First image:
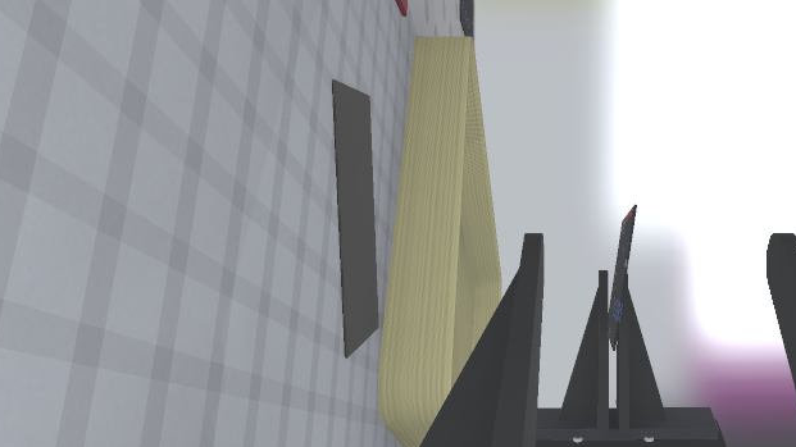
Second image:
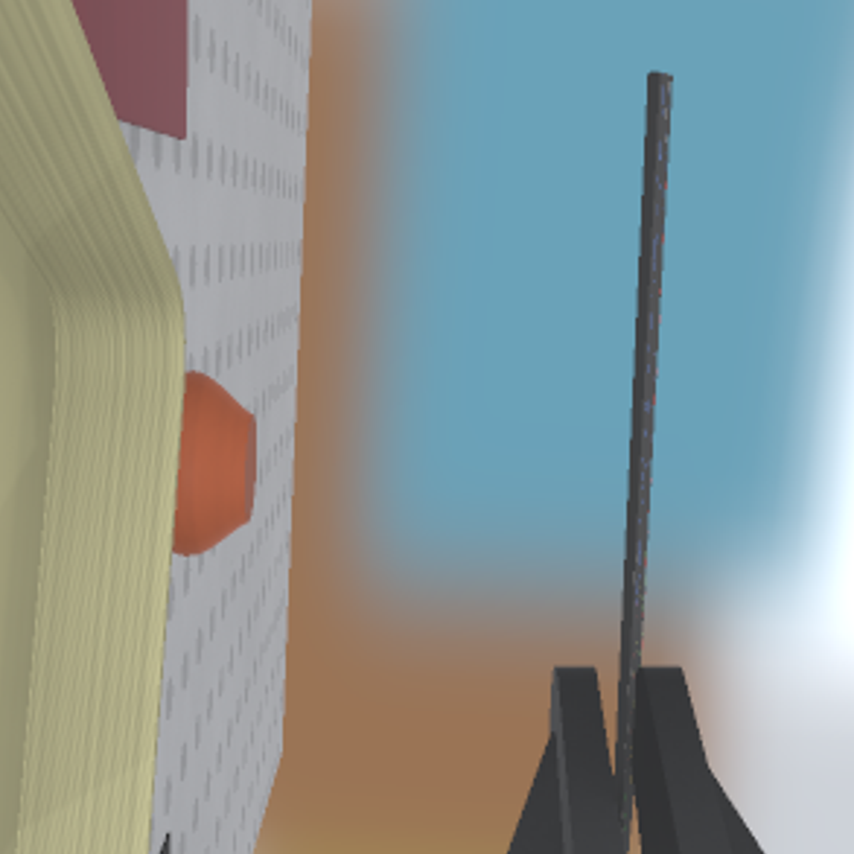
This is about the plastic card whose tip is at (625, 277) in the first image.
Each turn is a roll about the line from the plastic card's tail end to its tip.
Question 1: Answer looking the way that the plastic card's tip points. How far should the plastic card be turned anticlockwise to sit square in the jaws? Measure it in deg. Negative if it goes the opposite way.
-9
